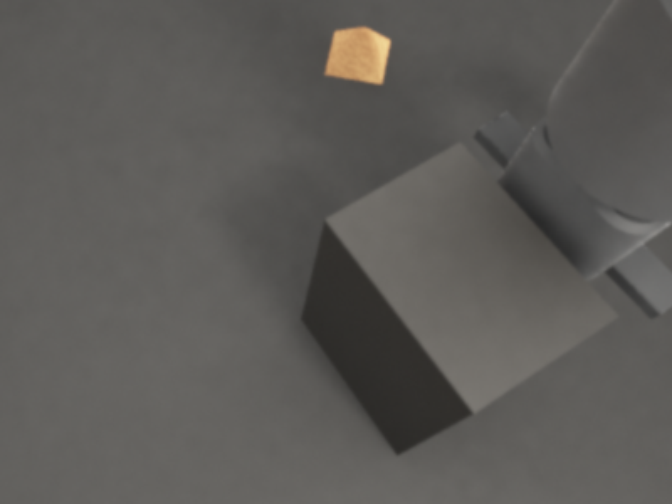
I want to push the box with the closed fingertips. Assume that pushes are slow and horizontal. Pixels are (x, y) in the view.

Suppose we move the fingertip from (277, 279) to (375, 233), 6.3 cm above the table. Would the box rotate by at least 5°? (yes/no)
yes

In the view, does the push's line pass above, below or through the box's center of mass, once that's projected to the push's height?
Above it

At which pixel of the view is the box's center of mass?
(424, 318)
